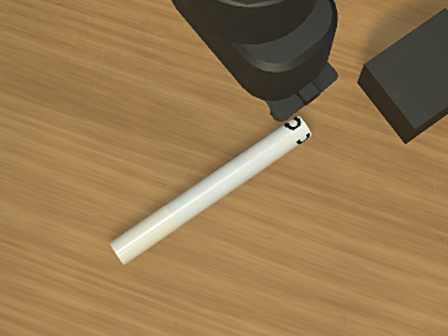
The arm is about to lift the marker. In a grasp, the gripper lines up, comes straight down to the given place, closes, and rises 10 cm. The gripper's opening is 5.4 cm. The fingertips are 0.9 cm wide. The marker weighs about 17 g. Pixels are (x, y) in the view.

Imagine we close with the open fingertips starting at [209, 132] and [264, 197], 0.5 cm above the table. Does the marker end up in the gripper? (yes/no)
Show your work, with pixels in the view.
Way in: clear.
The fingers overlap it by 1.1 cm from their tips.
Width at the pads: 1.5 cm
Once gripped, the pads press on it head-on.
Weight: about 17 g
Center of mass: [211, 189], 2.2 cm horizontally from the middle of where it's gripped
The pads can hold that.
Answer: yes
